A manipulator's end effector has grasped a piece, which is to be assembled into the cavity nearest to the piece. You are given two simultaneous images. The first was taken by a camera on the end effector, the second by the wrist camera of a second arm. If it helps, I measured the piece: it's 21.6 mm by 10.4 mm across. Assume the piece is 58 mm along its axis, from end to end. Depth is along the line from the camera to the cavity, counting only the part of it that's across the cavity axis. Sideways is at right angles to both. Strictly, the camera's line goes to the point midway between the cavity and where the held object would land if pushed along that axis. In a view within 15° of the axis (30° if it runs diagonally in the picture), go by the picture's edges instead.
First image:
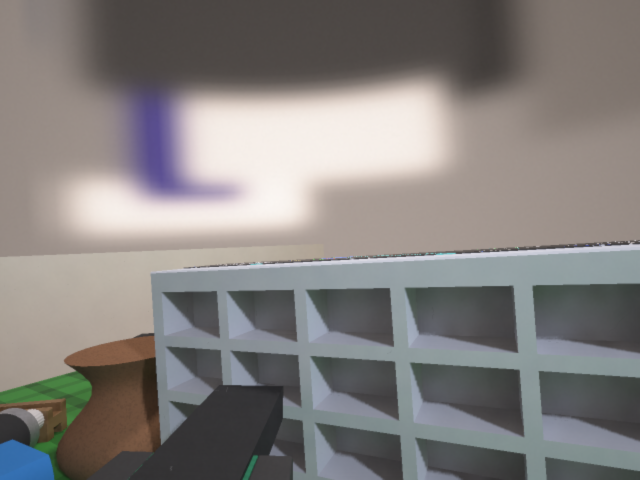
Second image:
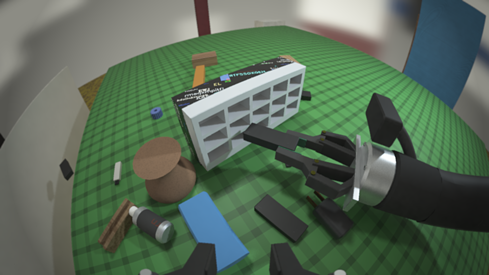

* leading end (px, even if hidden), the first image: (251, 400)
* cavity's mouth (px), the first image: (264, 377)
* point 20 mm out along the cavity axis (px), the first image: (228, 399)
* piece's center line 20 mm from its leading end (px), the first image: (234, 427)
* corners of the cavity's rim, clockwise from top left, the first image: (230, 350), (298, 355), (301, 407), (233, 398)
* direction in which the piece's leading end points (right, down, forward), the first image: [0.06, 0.03, 1.00]
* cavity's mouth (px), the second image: (240, 124)
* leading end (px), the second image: (247, 130)
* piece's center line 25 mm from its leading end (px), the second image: (267, 137)
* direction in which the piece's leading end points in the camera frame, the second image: [-0.88, -0.31, 0.37]
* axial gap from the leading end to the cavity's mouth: 10.4 mm
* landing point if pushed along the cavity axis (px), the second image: (241, 126)
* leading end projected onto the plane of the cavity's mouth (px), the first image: (268, 388)
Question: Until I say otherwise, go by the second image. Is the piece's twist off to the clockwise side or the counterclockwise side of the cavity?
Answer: clockwise
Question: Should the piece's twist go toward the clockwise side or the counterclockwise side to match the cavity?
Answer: counterclockwise
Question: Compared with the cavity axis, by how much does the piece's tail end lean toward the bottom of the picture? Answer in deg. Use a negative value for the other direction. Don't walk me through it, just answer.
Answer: -18
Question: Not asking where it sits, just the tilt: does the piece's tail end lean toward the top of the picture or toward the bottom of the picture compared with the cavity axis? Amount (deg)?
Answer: 18 degrees up
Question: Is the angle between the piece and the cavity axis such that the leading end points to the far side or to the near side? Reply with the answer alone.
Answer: near side
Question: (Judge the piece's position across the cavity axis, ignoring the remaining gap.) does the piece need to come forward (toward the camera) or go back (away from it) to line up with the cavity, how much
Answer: forward, 4.1 mm
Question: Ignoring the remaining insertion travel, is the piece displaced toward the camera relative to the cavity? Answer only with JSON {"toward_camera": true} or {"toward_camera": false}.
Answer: {"toward_camera": false}
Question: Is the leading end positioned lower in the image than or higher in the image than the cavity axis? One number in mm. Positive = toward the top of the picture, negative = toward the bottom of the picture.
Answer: -0.9
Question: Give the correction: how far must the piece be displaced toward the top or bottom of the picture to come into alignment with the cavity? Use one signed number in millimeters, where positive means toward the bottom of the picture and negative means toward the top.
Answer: -0.9 mm
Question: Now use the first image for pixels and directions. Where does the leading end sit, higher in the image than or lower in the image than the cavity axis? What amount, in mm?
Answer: 4.1 mm lower
